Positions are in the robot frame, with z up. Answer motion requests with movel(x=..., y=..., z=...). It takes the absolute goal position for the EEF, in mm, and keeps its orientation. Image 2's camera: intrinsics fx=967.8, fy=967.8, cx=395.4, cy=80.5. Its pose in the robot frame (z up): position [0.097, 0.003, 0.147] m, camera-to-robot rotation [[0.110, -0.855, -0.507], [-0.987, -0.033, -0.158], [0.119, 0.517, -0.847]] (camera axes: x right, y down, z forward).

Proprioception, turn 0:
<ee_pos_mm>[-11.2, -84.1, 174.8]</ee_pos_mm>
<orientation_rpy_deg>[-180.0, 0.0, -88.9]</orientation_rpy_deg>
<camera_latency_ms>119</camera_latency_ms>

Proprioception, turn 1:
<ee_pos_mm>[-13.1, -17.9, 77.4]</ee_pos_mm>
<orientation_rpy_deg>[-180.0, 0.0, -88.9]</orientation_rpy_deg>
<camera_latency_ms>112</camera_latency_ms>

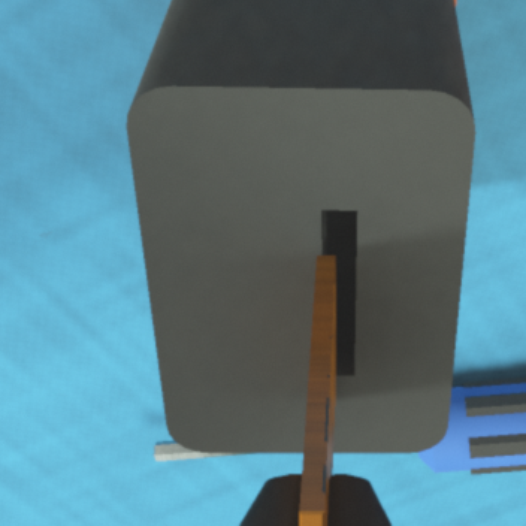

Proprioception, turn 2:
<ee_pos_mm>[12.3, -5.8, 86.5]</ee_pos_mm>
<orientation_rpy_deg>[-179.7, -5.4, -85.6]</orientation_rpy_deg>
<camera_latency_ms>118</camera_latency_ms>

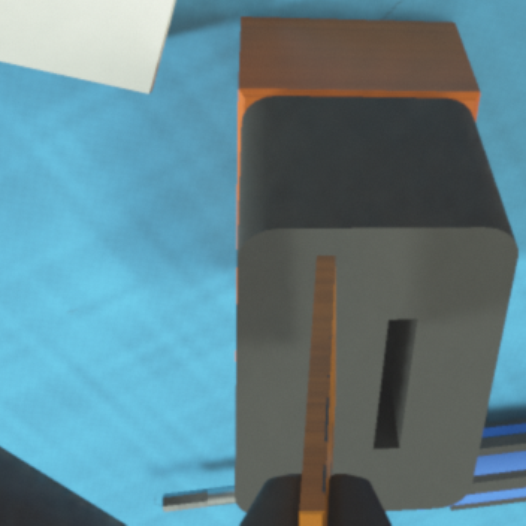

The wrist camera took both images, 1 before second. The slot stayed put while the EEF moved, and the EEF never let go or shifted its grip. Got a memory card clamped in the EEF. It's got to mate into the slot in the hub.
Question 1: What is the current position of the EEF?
[12.3, -5.8, 86.5]

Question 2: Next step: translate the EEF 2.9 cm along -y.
movel(x=12.3, y=-34.8, z=86.5)

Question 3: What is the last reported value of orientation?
[-179.7, -5.4, -85.6]
